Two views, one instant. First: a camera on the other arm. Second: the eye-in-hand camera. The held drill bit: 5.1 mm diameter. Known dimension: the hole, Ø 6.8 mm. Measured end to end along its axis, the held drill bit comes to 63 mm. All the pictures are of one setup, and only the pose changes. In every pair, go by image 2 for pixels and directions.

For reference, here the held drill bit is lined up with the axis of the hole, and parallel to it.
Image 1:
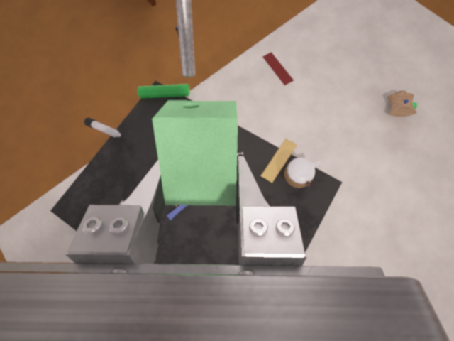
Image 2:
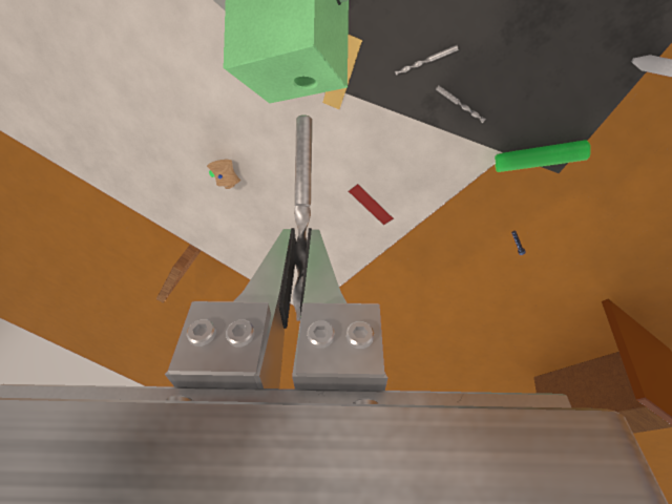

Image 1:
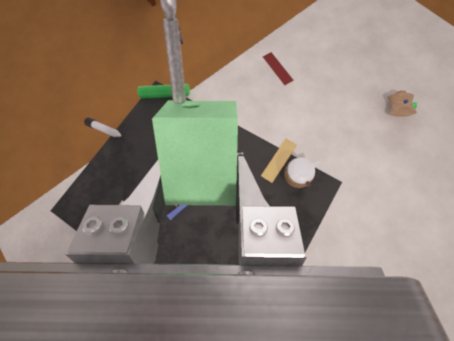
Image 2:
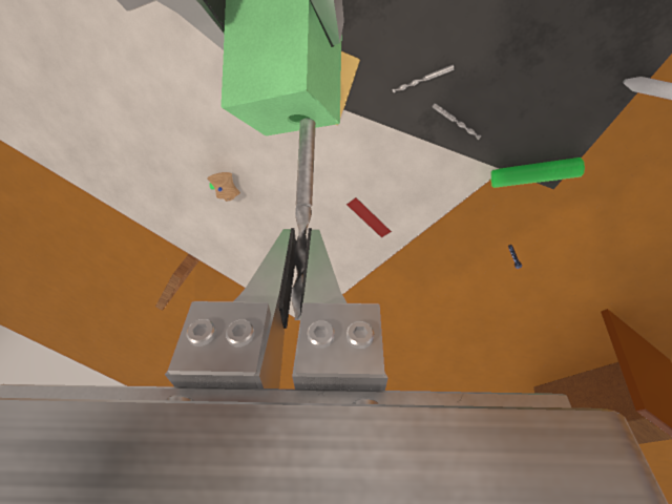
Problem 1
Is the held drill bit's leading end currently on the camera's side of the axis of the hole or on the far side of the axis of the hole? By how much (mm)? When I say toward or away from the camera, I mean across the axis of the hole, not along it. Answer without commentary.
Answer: Camera's side, 3.3 mm

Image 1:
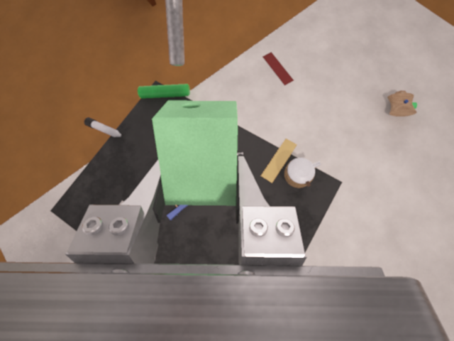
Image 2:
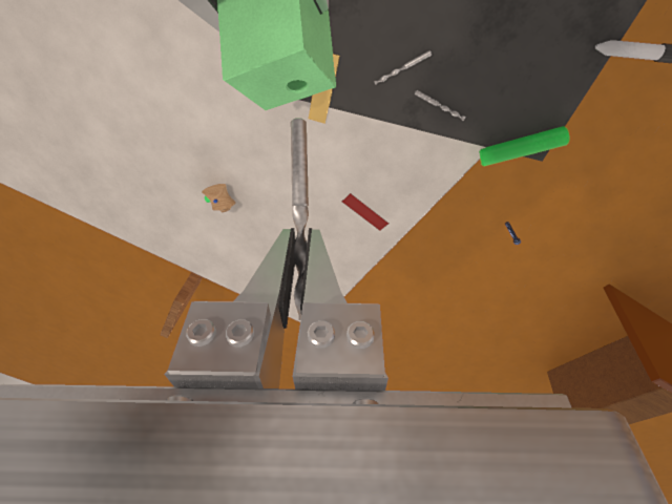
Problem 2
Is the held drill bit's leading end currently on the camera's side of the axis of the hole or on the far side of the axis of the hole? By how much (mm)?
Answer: Camera's side, 7.2 mm
